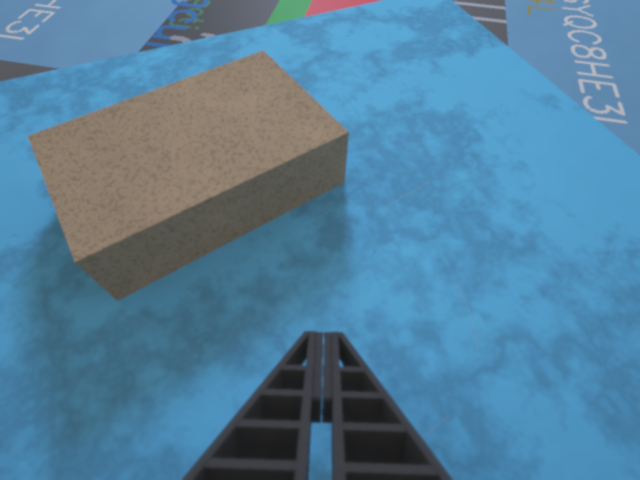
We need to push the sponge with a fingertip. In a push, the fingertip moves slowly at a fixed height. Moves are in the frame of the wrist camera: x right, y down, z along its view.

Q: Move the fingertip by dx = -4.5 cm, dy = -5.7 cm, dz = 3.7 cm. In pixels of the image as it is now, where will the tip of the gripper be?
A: (208, 173)

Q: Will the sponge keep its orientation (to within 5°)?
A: Yes.

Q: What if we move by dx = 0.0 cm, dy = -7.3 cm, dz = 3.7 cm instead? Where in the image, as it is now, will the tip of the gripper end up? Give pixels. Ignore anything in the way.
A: (322, 133)

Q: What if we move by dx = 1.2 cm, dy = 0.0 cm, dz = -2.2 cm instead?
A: (373, 365)
